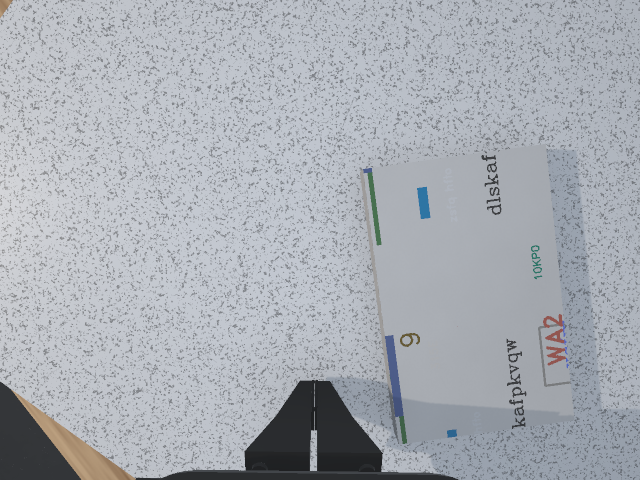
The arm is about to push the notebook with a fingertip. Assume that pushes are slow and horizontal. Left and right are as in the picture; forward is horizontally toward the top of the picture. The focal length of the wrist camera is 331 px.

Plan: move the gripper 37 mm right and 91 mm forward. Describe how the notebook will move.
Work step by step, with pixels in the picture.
The push goes from (314, 391) to (393, 202).
In the picture, it goes mostly up.
The center of mass is at (465, 294).
The push's line passes left of the center of mass.
Pushing up, left of the center of mass, turns it clockwise.
Answer: It slides, and turns clockwise by about 15° (seen from above).
